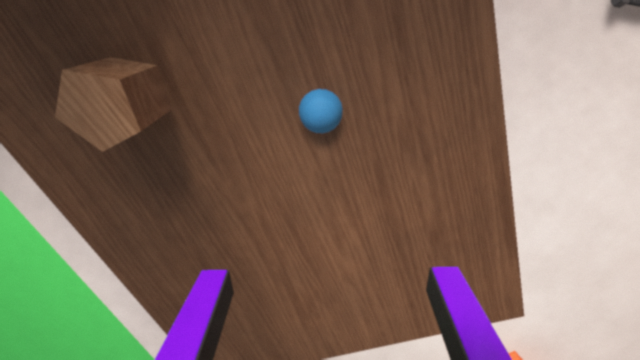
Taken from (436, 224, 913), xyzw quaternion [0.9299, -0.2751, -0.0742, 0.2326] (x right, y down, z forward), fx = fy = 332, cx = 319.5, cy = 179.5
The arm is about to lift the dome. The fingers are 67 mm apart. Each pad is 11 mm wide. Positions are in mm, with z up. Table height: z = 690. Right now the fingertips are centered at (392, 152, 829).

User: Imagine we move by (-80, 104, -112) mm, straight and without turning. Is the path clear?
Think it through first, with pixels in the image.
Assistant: Path of the gripper's tip: (329, 280) to (113, 80)
Height above the table: 139 mm to 28 mm
After 147 mm, a finger hits the pentagonal block at (76, 109).
Answer: No.
